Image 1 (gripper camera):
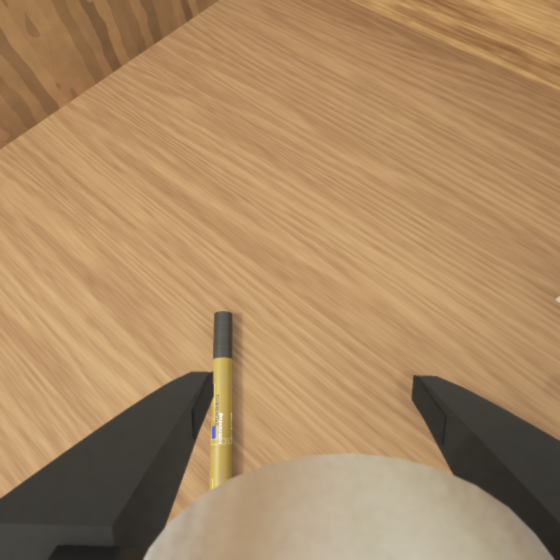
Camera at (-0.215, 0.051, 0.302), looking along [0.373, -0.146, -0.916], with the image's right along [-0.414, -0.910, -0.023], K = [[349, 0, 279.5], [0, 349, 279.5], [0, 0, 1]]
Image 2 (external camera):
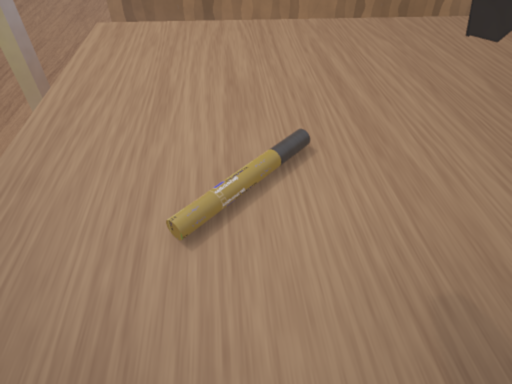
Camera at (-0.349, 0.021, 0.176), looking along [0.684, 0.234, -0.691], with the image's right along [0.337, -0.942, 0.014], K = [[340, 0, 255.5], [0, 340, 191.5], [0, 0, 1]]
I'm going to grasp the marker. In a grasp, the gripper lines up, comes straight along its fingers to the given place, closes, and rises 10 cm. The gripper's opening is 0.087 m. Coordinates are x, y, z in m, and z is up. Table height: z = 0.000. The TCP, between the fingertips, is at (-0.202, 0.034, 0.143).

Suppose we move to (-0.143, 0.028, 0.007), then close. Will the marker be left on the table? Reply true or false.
true

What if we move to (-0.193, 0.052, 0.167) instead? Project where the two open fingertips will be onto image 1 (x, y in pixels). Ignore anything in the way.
(148, 374) and (378, 378)

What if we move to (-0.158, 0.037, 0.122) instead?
(187, 314) and (348, 316)

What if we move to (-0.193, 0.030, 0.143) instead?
(215, 361) and (408, 364)

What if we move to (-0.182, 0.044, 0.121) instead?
(190, 360) and (358, 362)

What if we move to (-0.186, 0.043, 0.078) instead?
(211, 379) and (350, 381)

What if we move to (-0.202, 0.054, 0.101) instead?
(193, 409) and (354, 412)

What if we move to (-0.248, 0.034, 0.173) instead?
(244, 507) and (525, 515)
